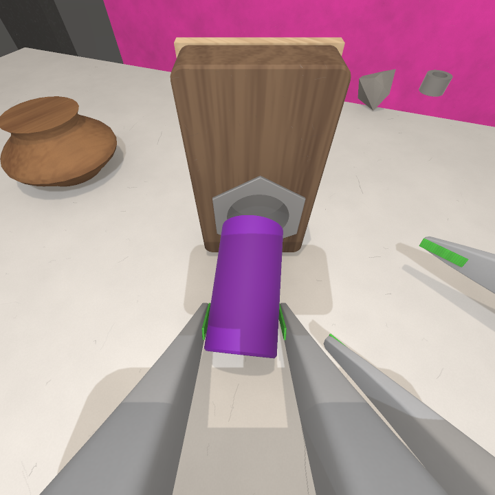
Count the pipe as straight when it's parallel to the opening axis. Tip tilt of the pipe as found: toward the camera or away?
As found, the tip is tilted 13° toward the camera.
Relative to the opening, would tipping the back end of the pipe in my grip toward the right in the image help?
Yes
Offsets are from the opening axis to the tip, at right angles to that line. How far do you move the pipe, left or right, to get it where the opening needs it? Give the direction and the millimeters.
3.4 mm right
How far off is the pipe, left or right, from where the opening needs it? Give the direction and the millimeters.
3.4 mm left
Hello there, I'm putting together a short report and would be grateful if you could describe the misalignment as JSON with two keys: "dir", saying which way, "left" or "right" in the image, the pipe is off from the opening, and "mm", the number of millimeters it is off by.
{"dir": "left", "mm": 3.4}
